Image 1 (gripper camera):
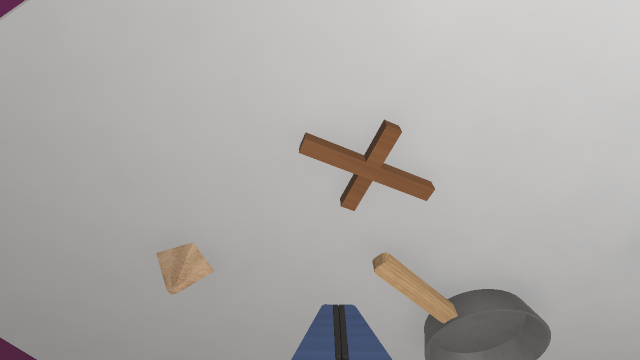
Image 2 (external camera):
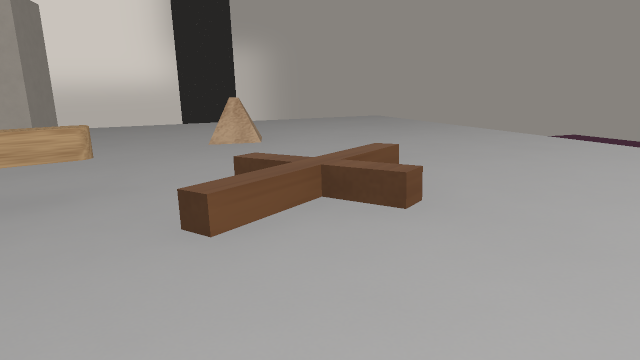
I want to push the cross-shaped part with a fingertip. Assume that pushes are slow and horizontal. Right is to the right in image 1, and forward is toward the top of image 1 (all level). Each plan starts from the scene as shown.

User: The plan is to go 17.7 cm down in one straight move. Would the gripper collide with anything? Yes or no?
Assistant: No

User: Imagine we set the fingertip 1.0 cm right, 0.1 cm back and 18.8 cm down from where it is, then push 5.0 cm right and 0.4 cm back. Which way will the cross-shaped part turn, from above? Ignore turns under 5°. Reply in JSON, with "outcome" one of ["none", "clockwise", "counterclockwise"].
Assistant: {"outcome": "clockwise"}

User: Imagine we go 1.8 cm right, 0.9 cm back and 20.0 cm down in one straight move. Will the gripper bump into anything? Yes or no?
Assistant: Yes

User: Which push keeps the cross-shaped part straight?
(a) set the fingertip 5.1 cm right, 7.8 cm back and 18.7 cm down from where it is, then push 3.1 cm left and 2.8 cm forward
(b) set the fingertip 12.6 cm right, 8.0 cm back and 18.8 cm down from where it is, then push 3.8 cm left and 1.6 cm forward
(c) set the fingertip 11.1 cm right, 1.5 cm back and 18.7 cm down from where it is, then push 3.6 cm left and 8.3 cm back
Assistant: (b)
